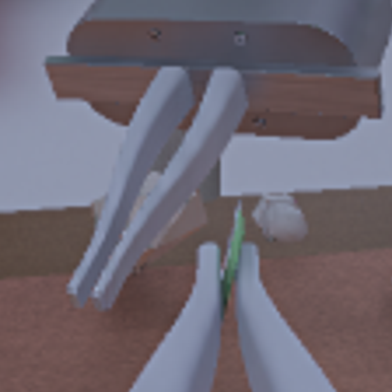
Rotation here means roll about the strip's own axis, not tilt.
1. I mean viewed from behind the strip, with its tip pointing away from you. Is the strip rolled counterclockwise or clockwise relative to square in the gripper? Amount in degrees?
clockwise, 15 deg
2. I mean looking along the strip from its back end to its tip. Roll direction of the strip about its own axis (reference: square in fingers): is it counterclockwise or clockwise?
clockwise
